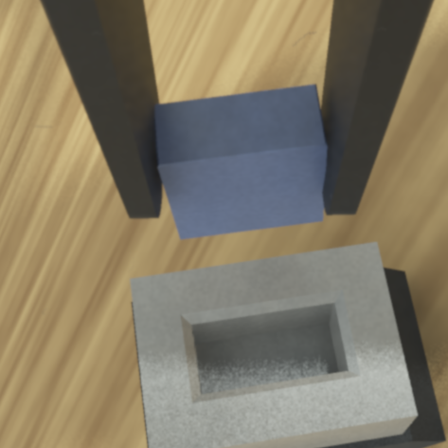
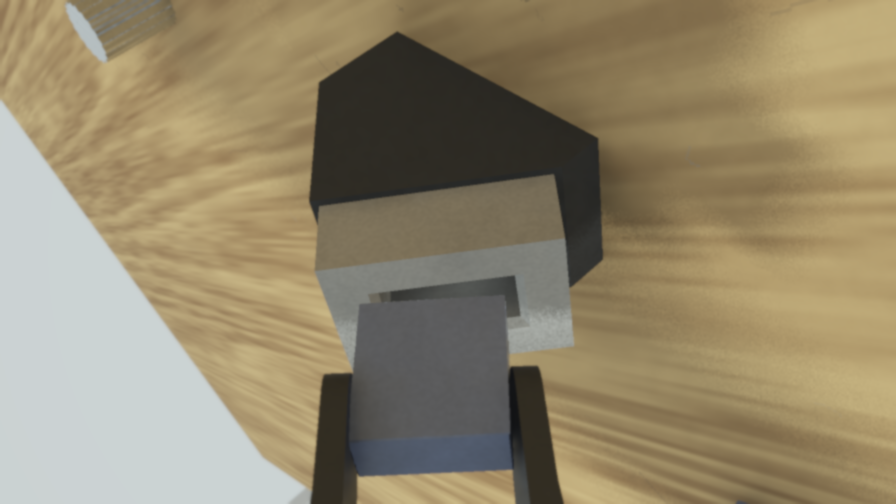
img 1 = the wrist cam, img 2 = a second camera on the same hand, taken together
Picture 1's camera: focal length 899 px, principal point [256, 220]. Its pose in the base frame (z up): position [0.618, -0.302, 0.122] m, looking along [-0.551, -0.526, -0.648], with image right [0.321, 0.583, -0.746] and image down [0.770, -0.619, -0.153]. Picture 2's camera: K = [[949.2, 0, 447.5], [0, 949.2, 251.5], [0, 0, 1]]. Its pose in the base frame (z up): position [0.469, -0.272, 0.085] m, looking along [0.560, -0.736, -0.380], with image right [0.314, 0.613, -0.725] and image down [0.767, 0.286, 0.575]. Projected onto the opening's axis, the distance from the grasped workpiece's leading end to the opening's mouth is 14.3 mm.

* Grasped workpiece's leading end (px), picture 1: [248, 203]
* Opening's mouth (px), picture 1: [269, 344]
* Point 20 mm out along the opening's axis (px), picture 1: [272, 300]
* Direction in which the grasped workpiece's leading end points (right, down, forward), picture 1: [0.04, 0.41, 0.91]
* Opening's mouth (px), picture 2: [451, 310]
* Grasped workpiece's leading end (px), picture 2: [435, 318]
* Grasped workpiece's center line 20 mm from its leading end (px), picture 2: [432, 445]
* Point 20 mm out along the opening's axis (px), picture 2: [457, 417]
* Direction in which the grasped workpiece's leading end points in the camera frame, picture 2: [0.01, -0.73, 0.68]
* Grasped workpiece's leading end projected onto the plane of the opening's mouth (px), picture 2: [432, 242]
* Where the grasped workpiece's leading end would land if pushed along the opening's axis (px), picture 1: [248, 242]

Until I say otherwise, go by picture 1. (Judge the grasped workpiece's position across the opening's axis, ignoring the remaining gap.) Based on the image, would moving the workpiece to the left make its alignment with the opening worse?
Yes

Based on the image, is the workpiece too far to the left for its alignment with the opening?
Yes

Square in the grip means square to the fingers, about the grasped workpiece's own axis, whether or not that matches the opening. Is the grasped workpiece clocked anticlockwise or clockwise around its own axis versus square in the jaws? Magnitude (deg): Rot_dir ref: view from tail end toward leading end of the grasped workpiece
Anticlockwise, 6°

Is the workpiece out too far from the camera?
Yes

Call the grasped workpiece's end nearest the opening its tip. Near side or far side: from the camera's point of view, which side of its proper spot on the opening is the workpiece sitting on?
Far side

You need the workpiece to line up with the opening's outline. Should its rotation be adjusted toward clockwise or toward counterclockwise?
It should be adjusted toward counterclockwise.

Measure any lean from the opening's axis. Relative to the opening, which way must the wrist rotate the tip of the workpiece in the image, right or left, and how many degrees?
Left, 3 degrees

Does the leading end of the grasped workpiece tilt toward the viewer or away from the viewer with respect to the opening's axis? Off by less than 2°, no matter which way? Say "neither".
neither

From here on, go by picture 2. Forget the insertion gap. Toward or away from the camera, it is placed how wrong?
Too much toward the camera

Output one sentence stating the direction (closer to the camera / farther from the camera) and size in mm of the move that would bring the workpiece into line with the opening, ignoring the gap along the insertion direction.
Move it 16 mm farther from the camera.
